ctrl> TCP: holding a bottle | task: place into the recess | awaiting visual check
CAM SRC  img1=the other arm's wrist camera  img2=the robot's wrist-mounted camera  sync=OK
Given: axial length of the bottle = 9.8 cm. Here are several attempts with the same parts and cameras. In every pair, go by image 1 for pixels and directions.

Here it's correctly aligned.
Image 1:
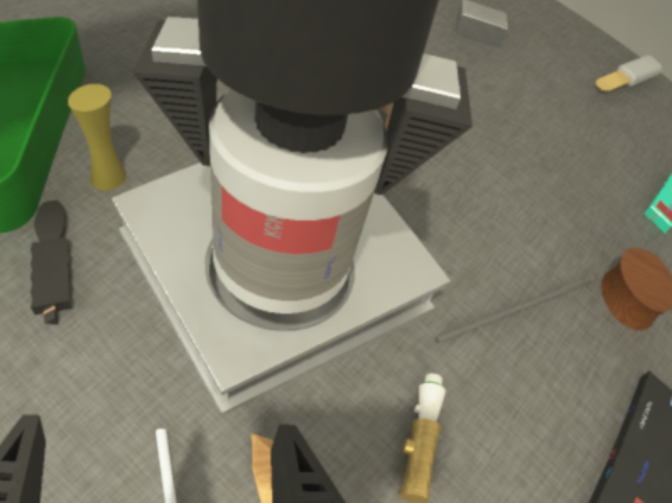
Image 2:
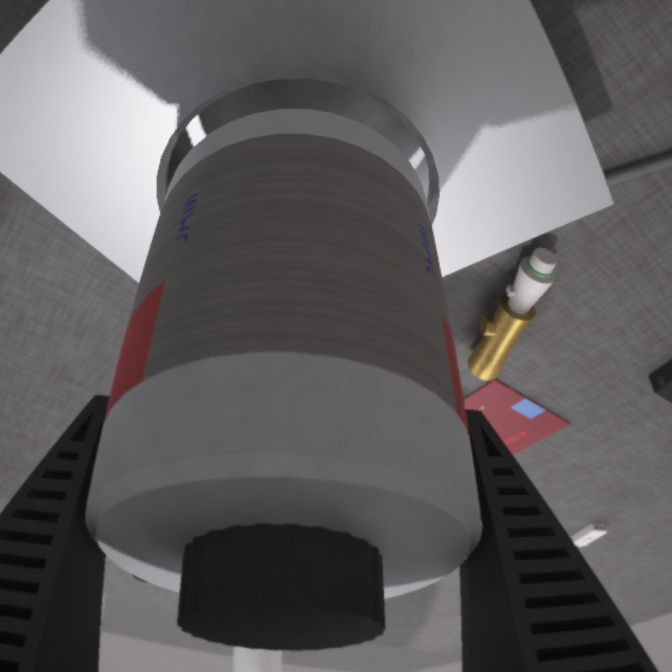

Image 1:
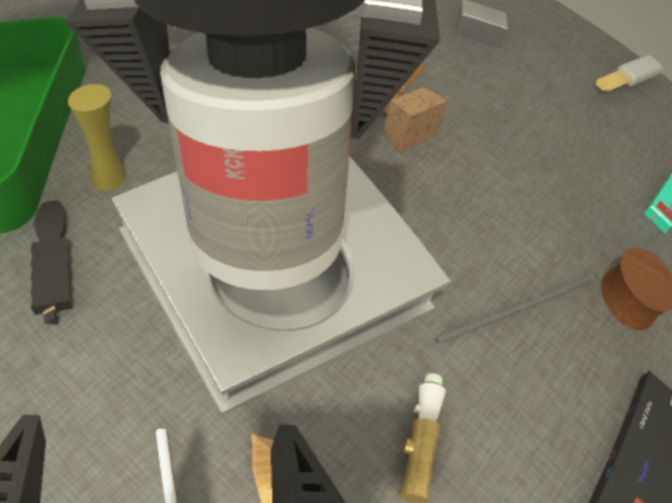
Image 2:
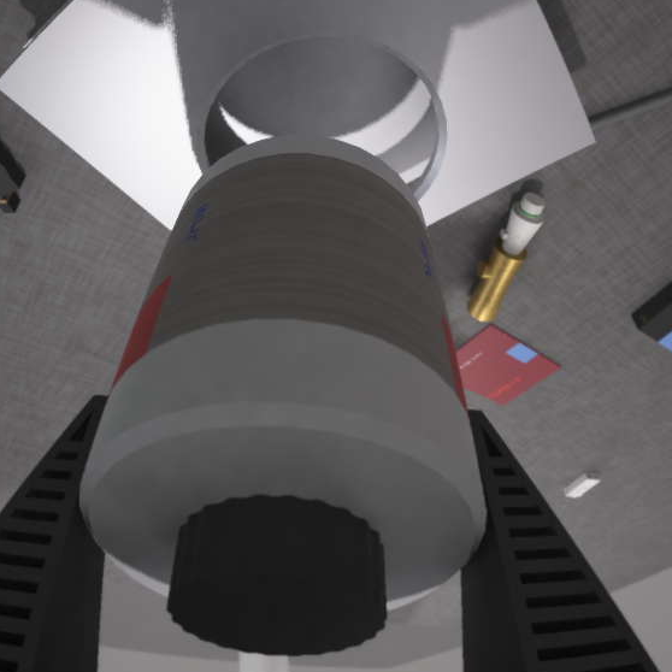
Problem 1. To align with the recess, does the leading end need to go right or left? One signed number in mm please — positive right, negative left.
8.1

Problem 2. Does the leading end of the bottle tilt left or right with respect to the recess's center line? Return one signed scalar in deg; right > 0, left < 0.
6

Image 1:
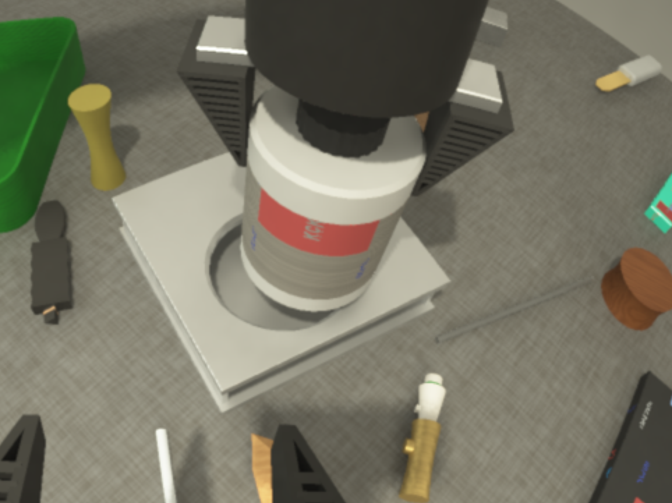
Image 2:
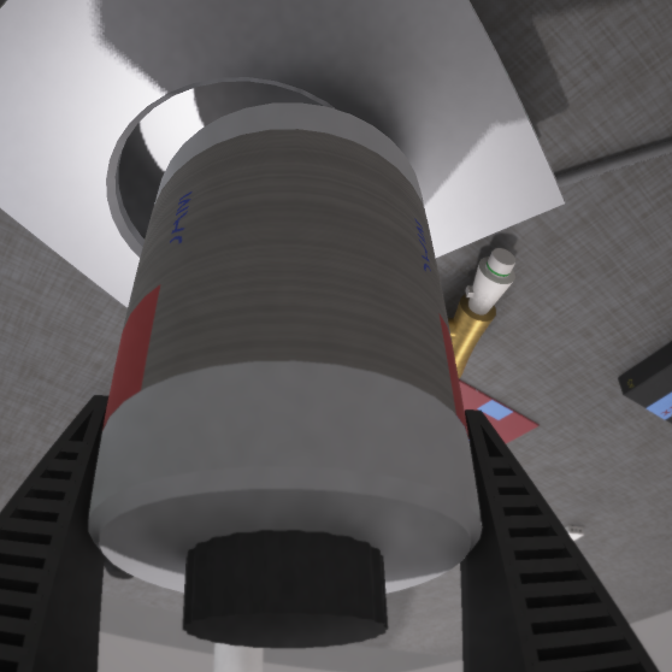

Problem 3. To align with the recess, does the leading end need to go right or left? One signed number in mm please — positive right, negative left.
-12.3

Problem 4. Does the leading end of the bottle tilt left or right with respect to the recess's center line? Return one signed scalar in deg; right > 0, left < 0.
-1

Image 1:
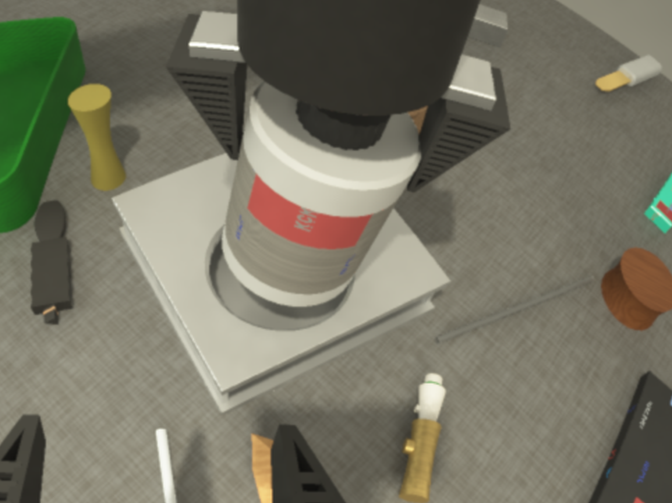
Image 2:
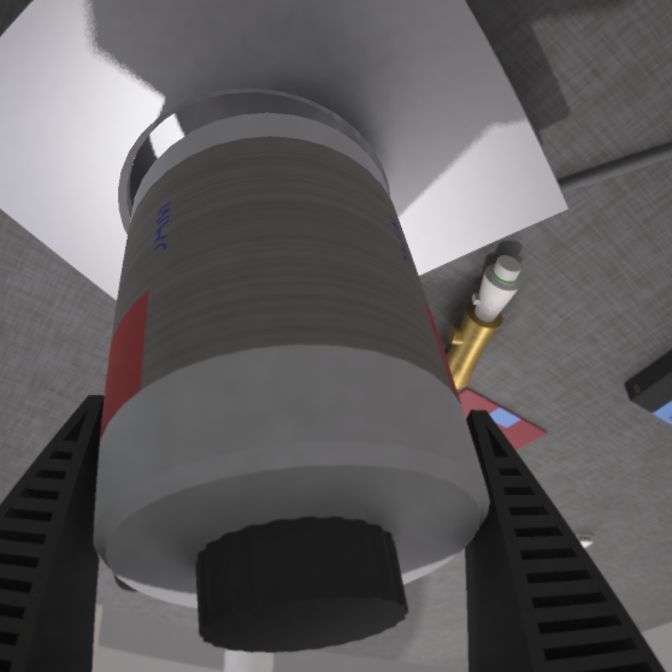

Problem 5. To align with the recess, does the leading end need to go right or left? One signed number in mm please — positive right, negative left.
-3.2

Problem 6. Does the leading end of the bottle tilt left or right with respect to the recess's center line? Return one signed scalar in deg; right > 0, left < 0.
-7

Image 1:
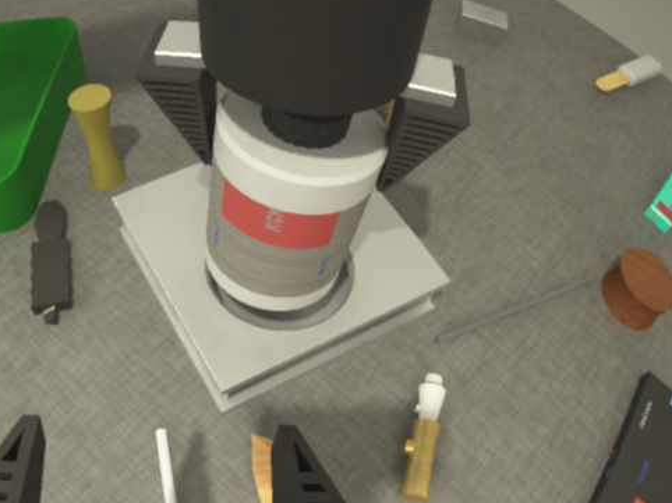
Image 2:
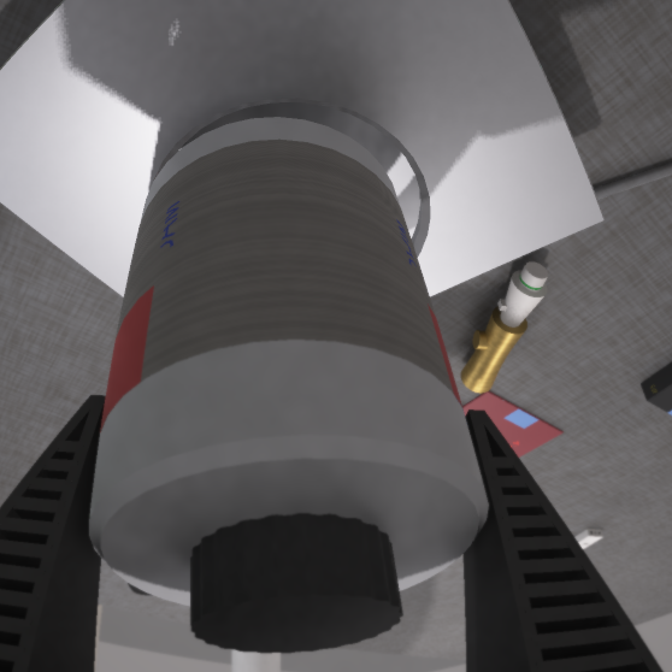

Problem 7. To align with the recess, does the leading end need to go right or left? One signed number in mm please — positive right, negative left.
4.4

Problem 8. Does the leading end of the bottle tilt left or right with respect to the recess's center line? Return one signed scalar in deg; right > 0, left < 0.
-4
